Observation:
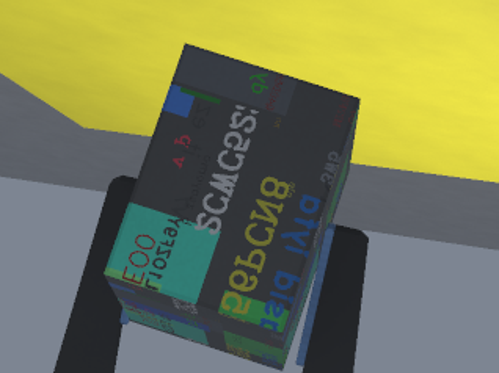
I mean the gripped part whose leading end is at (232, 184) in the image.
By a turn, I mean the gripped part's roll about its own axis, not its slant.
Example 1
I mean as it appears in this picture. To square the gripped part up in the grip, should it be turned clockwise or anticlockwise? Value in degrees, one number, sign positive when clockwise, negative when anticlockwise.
-5
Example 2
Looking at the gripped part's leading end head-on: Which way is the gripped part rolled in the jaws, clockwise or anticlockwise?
clockwise
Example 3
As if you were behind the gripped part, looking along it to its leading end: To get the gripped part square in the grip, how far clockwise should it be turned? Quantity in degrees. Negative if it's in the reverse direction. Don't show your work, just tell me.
5
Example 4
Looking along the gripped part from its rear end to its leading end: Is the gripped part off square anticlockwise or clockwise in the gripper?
anticlockwise
